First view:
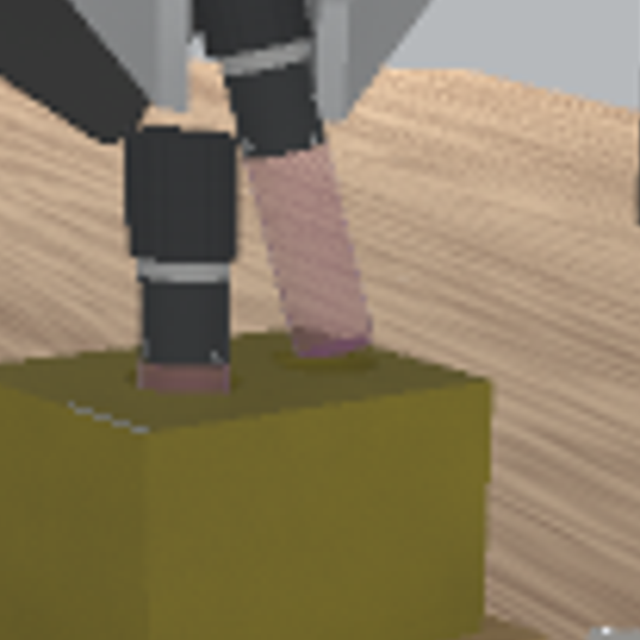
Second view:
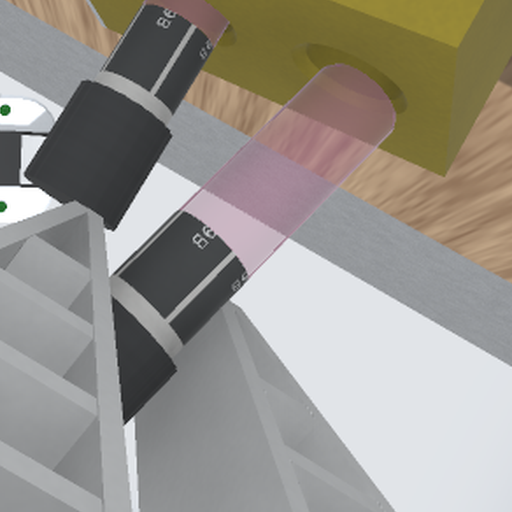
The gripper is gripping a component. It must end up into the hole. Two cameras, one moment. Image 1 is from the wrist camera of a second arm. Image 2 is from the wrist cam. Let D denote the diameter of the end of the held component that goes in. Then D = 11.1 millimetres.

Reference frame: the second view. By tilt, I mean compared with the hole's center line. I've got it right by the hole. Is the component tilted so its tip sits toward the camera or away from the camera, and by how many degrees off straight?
Tip away from the camera, 7.0°

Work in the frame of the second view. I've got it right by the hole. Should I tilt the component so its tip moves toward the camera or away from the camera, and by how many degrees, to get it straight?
Tip toward the camera, 7.0°

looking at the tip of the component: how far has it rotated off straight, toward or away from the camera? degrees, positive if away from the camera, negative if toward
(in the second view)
+7.0°

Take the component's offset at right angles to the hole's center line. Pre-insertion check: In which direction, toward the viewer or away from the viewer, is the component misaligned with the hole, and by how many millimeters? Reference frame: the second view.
Toward the viewer, 1.1 mm

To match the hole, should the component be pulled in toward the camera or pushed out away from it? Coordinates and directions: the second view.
Pushed out

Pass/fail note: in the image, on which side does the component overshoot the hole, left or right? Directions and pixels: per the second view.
Right

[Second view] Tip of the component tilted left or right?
Right

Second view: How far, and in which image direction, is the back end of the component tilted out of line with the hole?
13.5° to the left
